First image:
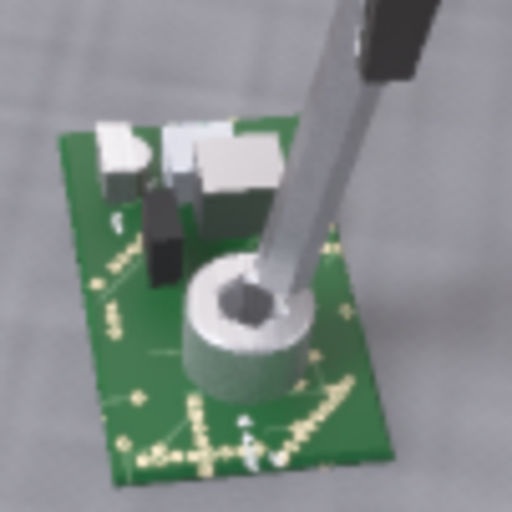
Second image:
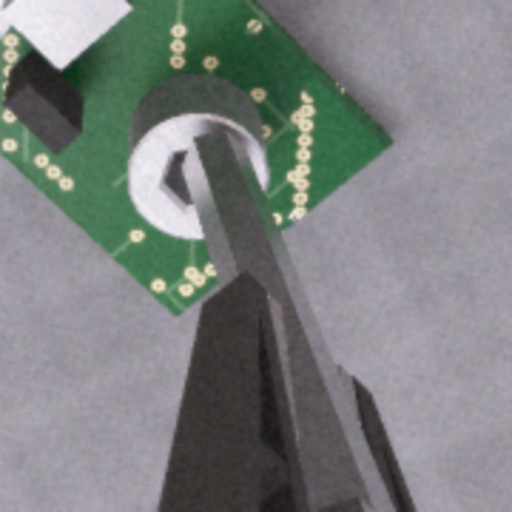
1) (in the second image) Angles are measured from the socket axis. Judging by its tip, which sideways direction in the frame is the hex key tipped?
Left

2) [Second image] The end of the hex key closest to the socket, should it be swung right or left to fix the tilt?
It should be swung right.

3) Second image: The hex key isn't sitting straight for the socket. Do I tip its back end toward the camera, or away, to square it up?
Away

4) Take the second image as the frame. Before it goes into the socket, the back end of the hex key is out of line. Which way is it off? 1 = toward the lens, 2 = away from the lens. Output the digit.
1

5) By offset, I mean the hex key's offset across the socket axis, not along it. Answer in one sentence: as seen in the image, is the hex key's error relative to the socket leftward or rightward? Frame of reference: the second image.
Its error is rightward.

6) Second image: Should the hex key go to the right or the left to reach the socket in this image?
The left

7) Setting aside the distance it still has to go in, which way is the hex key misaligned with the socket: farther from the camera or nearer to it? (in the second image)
Nearer

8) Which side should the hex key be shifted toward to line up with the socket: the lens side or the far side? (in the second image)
the far side
